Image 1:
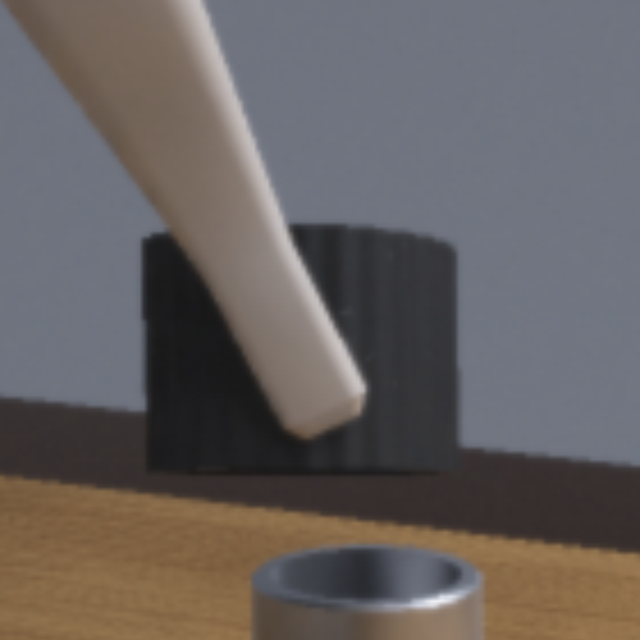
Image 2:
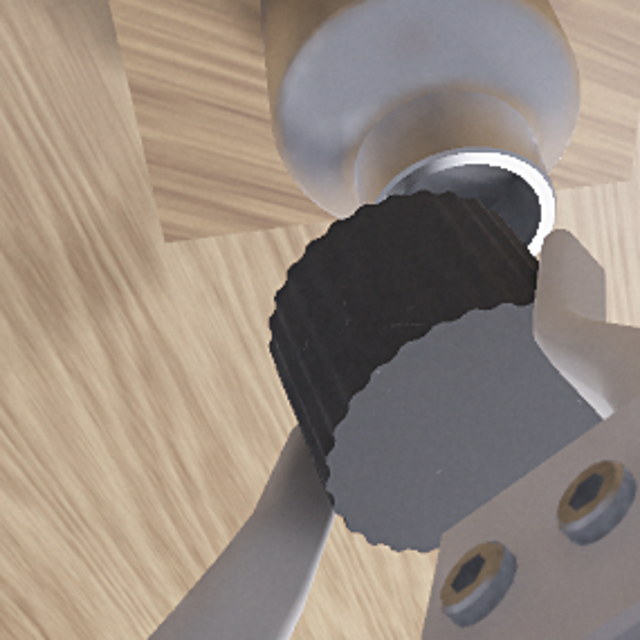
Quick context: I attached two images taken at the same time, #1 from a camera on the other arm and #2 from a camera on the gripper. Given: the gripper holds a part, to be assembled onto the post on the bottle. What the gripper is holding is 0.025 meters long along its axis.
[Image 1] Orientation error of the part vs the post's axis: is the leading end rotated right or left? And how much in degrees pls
right, 0.2°

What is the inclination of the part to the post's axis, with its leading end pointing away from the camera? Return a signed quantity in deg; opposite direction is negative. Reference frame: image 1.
-14.4

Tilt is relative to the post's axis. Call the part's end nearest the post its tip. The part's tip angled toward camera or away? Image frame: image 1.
toward

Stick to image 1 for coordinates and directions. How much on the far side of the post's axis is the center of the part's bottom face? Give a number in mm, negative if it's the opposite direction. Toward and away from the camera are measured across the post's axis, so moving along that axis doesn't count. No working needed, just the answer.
-8.2

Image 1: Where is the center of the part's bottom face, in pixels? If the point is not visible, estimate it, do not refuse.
[306, 472]

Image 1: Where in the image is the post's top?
[367, 573]

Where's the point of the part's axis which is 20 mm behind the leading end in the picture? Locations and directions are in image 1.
[302, 290]

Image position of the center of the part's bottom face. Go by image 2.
[403, 307]

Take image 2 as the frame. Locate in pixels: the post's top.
[464, 226]

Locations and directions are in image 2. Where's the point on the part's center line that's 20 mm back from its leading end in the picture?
[462, 406]

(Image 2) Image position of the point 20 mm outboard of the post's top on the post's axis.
[494, 331]

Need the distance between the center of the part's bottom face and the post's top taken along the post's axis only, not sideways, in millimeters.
14.0 mm

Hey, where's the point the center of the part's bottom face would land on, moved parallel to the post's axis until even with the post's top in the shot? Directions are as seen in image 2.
[388, 234]

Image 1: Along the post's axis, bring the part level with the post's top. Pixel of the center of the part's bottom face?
[309, 593]
